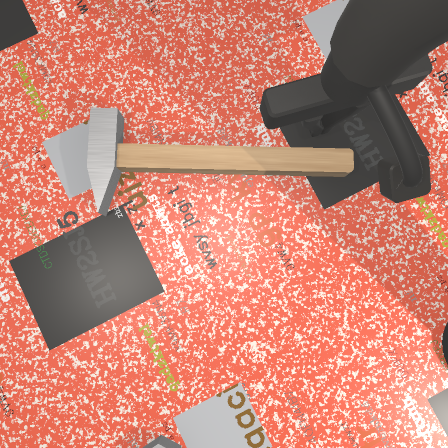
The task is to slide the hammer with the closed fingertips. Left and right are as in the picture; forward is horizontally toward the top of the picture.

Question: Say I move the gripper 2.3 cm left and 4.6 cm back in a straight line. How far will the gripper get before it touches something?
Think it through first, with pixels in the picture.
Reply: Path of the gripper's tip: (317, 126) to (296, 169)
Height above the table: 1.4 cm to 1.4 cm
After 1.5 cm, a finger hits the hammer at (306, 147).
Answer: About 1.5 cm
